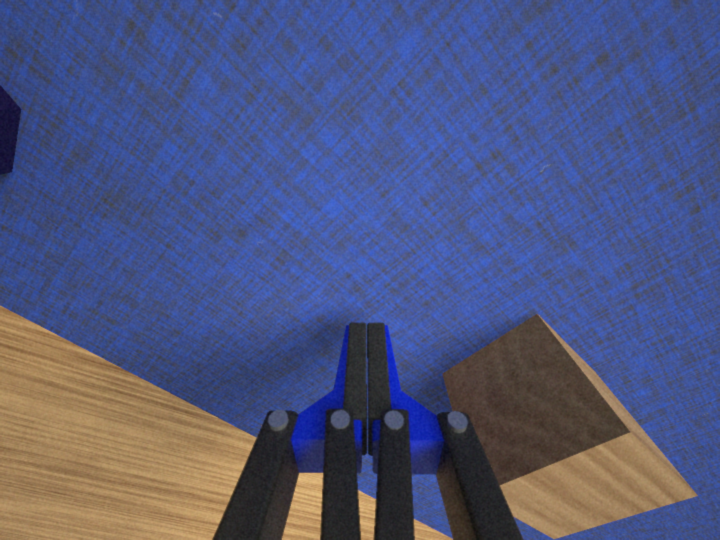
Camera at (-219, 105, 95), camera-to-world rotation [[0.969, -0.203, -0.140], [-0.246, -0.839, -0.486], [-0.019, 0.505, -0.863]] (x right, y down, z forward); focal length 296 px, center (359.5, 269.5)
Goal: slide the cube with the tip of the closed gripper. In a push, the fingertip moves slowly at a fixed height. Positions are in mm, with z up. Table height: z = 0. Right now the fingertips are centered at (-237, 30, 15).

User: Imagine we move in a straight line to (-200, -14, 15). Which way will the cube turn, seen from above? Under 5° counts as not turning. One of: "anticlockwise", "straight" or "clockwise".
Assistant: anticlockwise

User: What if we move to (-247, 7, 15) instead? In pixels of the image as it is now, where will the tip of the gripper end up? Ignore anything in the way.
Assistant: (357, 384)

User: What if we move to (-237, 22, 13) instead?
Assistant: (371, 351)
